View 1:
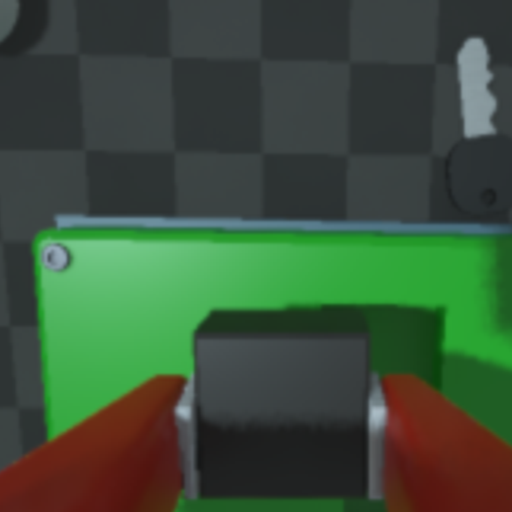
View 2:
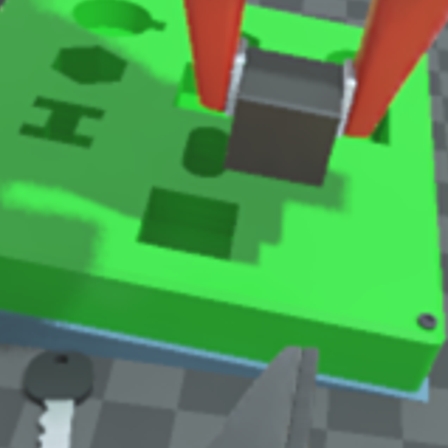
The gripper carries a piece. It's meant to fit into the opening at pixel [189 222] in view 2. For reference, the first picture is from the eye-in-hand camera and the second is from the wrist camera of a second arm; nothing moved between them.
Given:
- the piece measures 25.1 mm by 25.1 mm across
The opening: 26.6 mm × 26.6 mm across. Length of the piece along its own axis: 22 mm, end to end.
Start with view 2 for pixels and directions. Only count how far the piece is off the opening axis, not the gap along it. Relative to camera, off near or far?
Near
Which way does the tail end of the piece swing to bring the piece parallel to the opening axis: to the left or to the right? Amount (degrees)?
0°
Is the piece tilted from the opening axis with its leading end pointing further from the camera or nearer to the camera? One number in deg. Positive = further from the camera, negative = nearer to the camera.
0
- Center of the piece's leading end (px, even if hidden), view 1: (287,381)
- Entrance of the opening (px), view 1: (381,365)
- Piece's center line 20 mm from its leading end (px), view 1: (282,416)
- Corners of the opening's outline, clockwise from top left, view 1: (321,303), (446,305), (438,425), (318,423)
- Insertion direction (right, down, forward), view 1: [0.00, -0.25, 0.97]
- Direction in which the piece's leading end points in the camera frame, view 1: [0.00, -0.25, 0.97]
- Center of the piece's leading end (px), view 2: (275,152)
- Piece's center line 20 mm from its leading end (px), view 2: (291,84)
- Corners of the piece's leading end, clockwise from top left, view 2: (235,119), (321,136), (318,187), (225,169)
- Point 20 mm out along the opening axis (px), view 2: (198,165)
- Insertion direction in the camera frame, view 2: [-0.15, 0.70, 0.70]
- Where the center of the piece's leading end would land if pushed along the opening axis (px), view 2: (253,246)
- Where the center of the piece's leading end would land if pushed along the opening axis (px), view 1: (292,343)
